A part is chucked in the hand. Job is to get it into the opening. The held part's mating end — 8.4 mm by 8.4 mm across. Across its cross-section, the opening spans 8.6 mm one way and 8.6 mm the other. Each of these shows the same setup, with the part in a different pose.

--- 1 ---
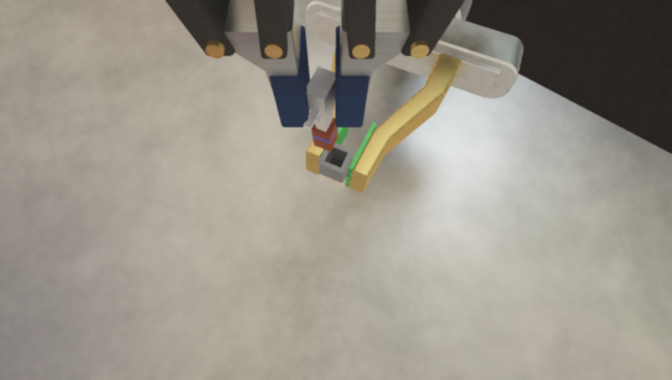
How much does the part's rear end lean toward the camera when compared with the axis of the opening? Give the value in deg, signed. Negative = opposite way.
0

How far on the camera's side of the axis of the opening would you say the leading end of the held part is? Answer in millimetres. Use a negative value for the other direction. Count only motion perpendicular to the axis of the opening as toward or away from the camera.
-2

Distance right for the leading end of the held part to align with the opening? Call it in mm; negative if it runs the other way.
4
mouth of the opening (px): (336, 156)
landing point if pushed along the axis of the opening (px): (327, 152)
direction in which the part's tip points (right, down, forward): [0.02, 0.35, 0.94]

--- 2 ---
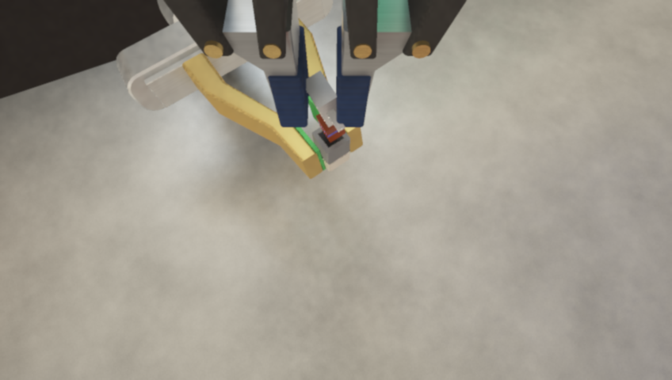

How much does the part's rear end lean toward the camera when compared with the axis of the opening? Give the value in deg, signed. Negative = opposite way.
8

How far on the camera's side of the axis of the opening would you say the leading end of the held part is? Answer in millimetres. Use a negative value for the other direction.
-1

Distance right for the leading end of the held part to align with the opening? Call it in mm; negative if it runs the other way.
-1
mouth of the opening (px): (330, 135)
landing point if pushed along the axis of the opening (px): (333, 133)
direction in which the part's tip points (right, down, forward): [0.12, 0.17, 0.98]

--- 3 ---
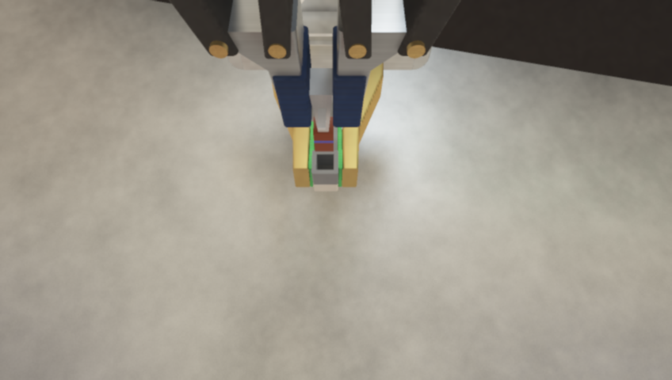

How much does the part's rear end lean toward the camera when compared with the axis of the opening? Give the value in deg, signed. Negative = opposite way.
0

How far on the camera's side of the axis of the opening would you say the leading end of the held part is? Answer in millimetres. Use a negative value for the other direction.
0

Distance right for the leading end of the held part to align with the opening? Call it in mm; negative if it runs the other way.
0
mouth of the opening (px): (325, 161)
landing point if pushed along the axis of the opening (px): (325, 161)
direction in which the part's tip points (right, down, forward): [0.00, 0.39, 0.92]

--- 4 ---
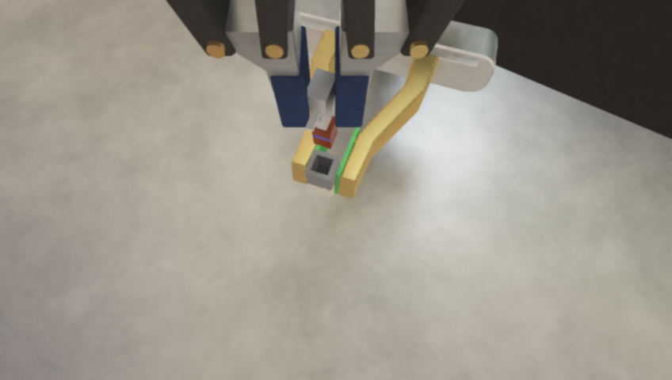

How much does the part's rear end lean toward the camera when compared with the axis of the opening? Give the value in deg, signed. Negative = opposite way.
3

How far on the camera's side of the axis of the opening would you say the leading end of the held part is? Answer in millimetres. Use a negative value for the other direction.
-8

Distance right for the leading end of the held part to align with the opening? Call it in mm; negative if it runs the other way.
-3
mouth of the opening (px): (322, 164)
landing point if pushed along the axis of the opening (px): (326, 149)
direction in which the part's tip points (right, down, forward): [0.01, 0.31, 0.95]

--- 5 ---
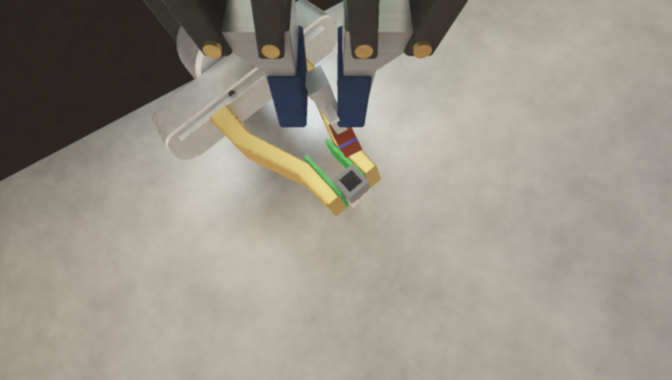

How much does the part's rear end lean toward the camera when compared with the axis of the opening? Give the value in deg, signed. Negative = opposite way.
-15

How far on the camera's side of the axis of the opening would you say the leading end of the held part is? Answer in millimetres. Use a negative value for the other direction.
-6

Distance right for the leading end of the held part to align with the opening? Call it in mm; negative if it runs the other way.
-4
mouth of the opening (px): (350, 180)
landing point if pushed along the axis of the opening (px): (355, 167)
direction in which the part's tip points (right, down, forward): [0.34, 0.46, 0.82]

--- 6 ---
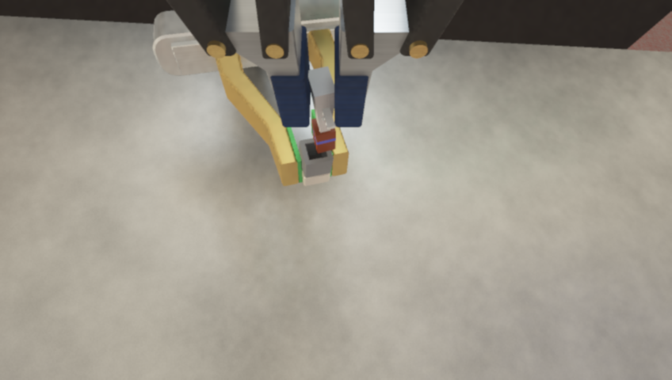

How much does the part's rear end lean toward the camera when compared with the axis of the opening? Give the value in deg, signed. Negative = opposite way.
2

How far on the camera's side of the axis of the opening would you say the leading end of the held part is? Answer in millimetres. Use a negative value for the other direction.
-1

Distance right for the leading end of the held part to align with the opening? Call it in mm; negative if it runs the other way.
-3
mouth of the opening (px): (316, 150)
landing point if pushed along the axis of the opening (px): (323, 148)
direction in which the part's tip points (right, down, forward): [0.00, 0.39, 0.92]

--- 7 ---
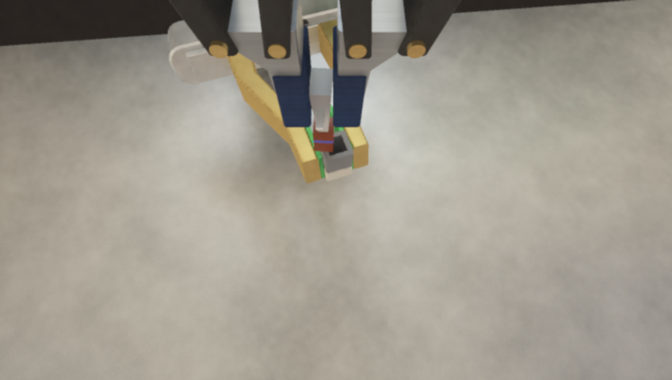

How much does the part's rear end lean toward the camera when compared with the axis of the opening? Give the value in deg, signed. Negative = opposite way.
0

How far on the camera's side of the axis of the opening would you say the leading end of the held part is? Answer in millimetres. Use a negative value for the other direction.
1

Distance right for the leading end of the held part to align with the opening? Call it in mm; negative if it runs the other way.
5
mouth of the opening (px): (335, 145)
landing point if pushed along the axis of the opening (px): (324, 147)
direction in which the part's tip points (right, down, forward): [0.00, 0.39, 0.92]

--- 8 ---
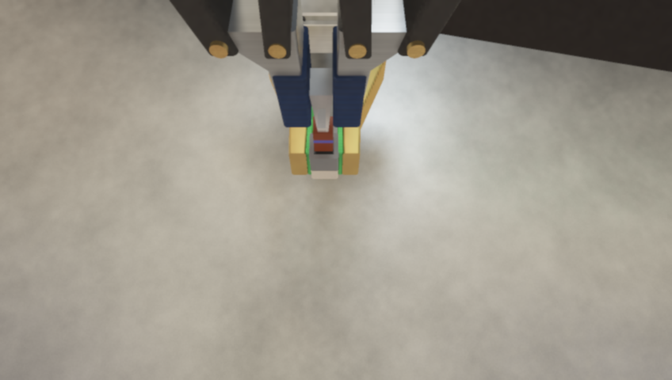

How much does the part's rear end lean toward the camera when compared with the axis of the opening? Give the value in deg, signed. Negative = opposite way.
0

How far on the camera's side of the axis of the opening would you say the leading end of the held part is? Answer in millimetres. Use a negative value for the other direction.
0

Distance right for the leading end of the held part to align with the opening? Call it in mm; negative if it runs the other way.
0
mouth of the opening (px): (323, 145)
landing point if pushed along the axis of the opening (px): (323, 145)
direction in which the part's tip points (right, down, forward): [-0.01, 0.39, 0.92]
